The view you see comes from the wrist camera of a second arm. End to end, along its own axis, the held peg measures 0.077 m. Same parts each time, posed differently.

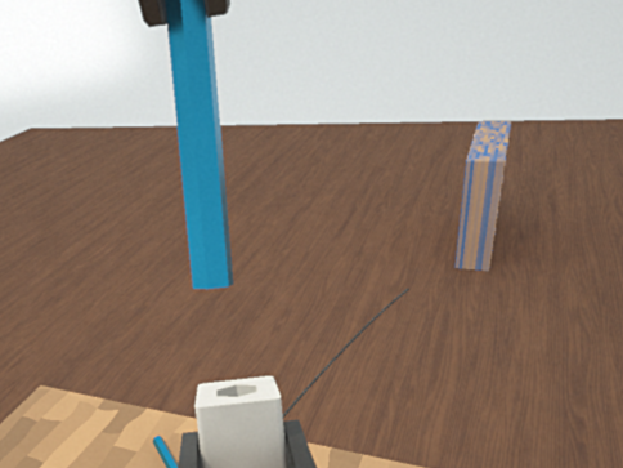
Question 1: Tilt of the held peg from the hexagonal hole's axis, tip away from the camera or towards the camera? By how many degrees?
Away, 1°
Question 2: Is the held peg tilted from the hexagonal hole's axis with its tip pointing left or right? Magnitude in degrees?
Left, 1°
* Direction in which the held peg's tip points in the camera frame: [0.08, 0.98, 0.20]

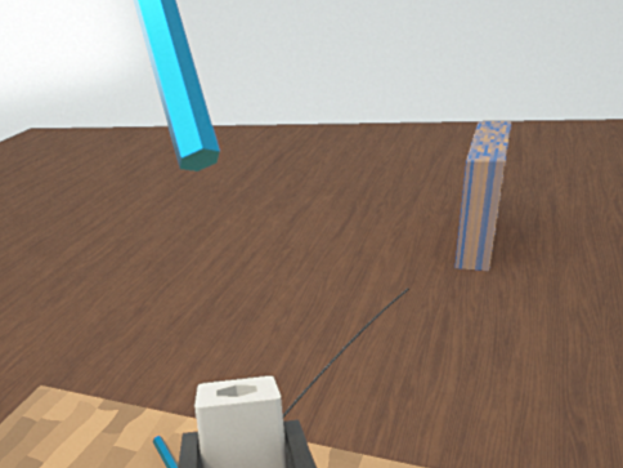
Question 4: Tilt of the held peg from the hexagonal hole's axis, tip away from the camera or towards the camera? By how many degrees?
Towards, 20°
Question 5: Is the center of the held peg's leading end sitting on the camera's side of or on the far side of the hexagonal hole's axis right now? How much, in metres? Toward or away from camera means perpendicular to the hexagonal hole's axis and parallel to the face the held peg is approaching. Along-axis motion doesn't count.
Camera's side, 0.0039 m
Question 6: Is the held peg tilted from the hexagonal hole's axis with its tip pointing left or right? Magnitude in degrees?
Right, 9°
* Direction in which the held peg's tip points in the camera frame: [0.27, 0.95, -0.15]

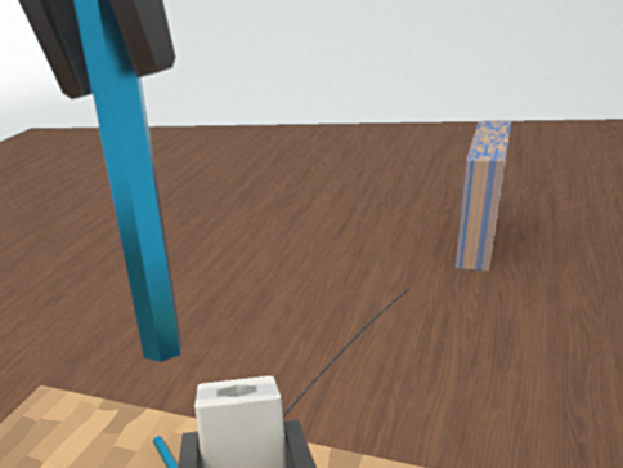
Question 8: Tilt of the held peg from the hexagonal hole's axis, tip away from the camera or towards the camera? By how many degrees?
Away, 19°
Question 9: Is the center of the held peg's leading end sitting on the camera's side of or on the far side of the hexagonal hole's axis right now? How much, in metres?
Camera's side, 0.0012 m
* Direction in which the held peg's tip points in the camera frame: [0.08, 0.87, 0.50]
